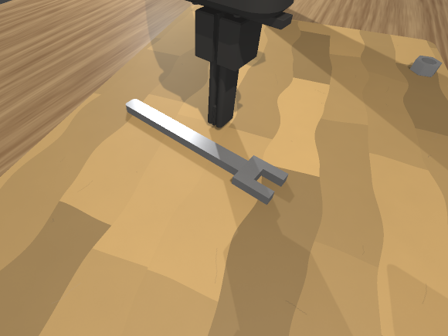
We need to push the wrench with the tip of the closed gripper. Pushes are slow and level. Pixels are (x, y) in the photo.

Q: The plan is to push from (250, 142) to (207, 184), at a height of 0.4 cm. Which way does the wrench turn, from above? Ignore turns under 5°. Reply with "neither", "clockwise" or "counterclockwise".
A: clockwise
